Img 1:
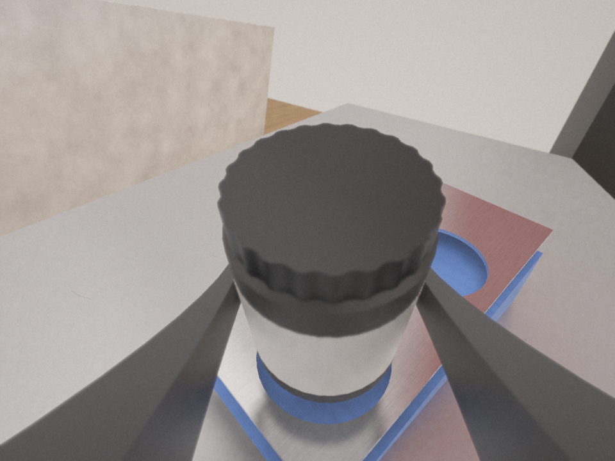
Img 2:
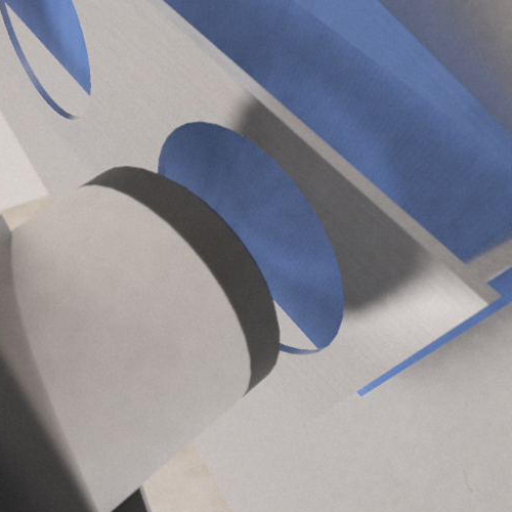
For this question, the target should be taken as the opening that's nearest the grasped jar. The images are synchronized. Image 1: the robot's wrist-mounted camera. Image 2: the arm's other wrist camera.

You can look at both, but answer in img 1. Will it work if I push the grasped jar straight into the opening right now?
Not yet. Tilt the grasped jar's rear end 9.4° away from the camera, pivoting on its leading end. Then slide it straight in.
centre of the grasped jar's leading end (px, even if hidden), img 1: (325, 329)
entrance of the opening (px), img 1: (323, 353)
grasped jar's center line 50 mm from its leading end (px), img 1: (327, 265)
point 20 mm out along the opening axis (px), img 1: (325, 328)
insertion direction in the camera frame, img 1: [-0.01, 0.78, 0.63]
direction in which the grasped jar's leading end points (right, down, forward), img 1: [0.03, 0.67, 0.74]
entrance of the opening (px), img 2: (235, 242)
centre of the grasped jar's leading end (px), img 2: (175, 275)
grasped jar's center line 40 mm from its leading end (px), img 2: (52, 366)
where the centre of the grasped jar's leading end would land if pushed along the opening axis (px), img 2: (233, 242)
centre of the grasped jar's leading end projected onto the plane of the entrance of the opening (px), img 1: (323, 351)
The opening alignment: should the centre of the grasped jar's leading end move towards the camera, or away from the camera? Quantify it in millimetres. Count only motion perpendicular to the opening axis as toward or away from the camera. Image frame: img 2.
towards, 0.6 mm
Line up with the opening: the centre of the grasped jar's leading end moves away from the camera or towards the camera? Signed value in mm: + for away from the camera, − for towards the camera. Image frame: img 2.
-0.6
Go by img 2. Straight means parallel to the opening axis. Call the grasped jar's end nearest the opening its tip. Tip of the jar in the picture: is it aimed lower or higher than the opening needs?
higher
